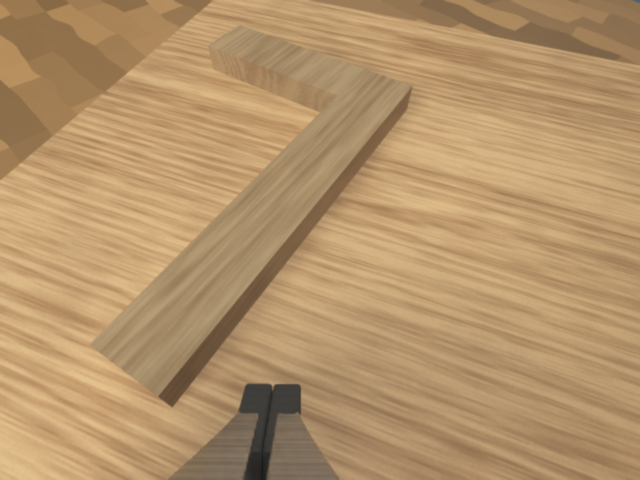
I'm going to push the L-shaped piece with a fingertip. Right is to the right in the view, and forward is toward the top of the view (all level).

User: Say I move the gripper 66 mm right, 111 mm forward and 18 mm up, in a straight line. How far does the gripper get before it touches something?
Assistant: All the way

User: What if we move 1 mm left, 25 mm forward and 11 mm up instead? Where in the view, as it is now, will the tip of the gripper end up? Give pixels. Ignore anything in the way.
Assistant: (273, 303)

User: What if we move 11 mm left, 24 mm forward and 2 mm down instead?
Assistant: (243, 326)
